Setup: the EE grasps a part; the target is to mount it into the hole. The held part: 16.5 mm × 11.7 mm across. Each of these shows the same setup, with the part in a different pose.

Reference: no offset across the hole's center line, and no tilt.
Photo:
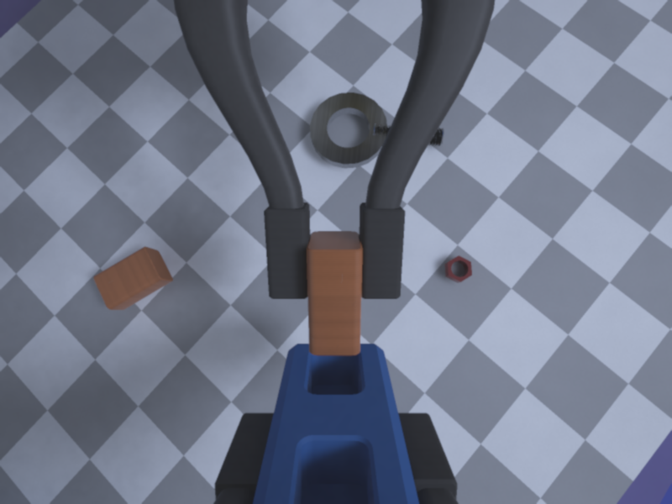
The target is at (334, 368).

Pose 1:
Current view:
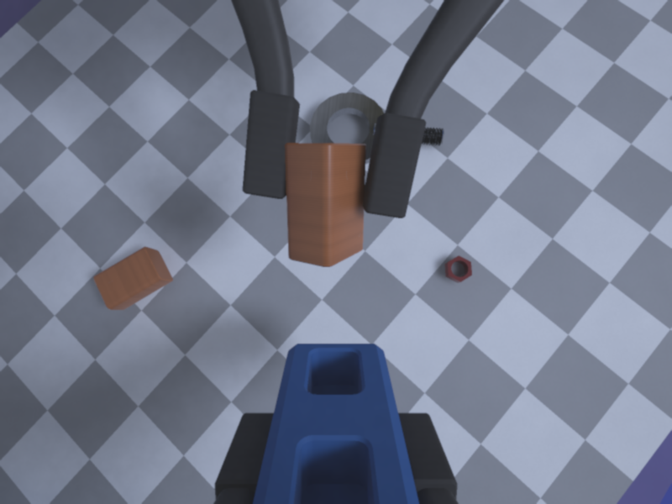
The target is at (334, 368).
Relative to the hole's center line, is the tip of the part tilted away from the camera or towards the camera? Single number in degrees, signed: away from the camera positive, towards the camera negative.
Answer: 0
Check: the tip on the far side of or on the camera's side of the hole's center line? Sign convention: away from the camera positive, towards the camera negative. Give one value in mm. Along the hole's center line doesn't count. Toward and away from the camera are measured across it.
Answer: 2.0
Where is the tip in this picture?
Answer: (327, 254)

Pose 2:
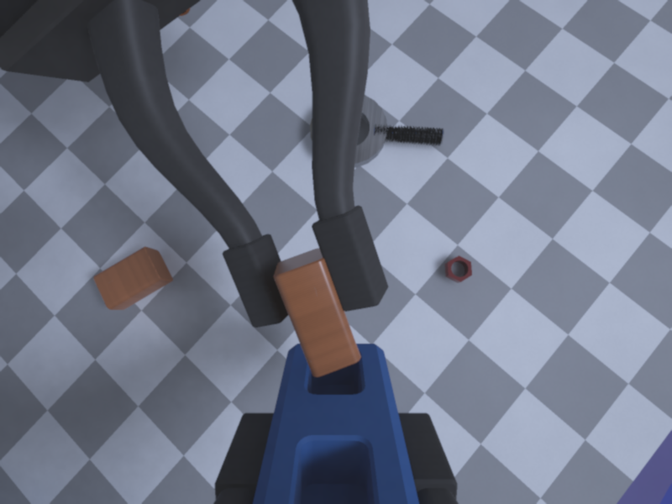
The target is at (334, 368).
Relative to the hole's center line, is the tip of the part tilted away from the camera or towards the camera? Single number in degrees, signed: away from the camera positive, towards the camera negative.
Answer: -6
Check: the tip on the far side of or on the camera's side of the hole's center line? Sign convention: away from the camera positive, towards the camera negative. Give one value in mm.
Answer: -1.8
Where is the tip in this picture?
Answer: (334, 354)

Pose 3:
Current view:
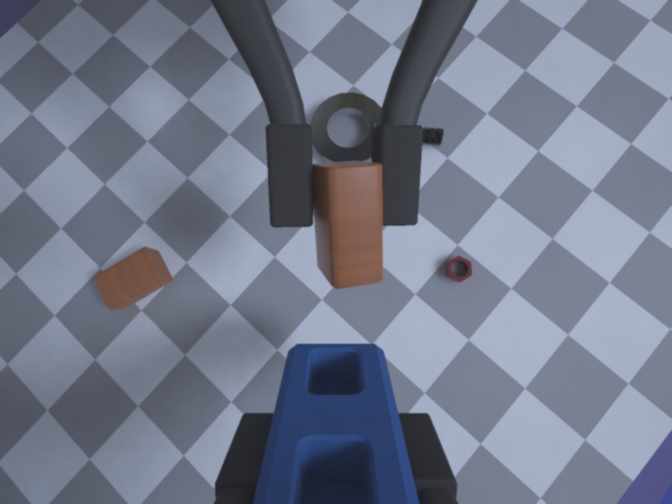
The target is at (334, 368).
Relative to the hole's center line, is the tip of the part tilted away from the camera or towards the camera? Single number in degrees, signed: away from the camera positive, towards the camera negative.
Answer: 0
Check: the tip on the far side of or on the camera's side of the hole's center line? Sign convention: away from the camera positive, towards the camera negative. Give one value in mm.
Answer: 0.3
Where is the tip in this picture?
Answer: (348, 273)

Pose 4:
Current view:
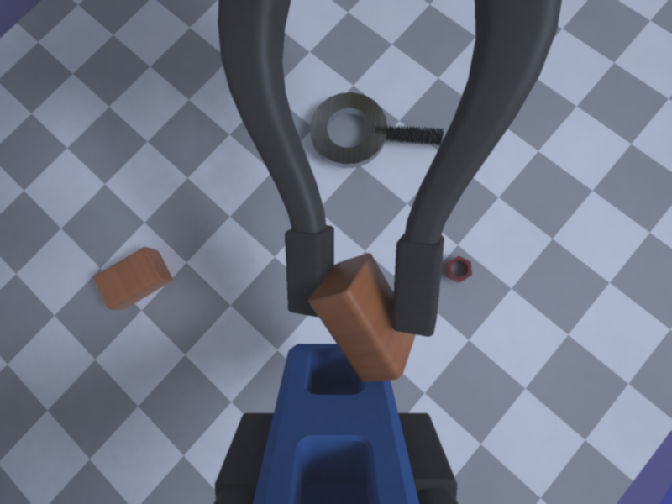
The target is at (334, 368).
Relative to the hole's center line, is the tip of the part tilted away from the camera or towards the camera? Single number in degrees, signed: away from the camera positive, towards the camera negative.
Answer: 5
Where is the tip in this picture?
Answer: (389, 355)

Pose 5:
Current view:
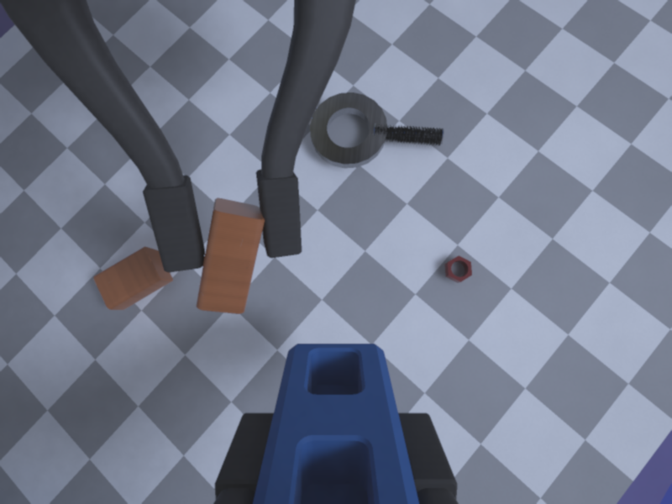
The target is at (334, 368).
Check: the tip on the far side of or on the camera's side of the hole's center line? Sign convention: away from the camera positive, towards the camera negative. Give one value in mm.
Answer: 14.6
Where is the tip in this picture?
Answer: (221, 298)

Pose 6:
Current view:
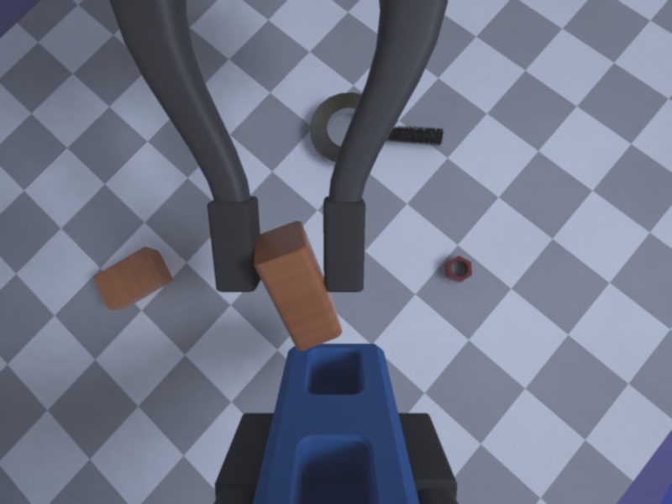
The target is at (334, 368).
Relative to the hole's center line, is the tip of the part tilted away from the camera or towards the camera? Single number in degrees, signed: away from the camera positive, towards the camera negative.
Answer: 12
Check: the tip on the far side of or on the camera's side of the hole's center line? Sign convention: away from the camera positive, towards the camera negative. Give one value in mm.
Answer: 3.6
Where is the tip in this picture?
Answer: (316, 323)

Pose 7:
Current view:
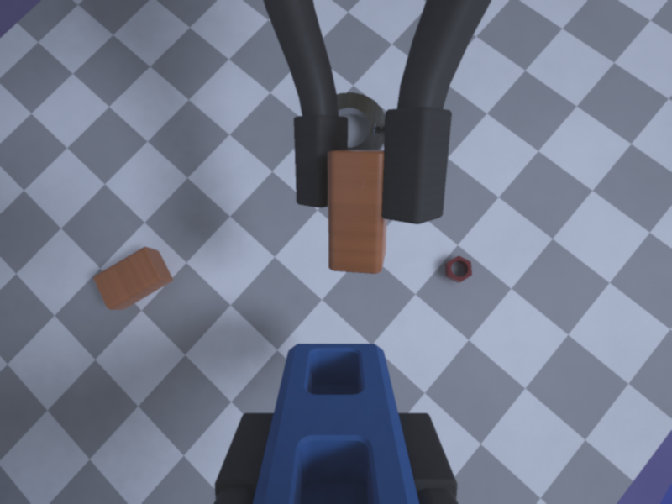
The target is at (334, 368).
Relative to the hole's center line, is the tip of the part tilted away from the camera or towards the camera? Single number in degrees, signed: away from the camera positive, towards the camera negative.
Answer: 0
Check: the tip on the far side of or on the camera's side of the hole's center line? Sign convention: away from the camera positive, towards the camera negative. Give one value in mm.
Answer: 1.8
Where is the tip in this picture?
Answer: (358, 260)
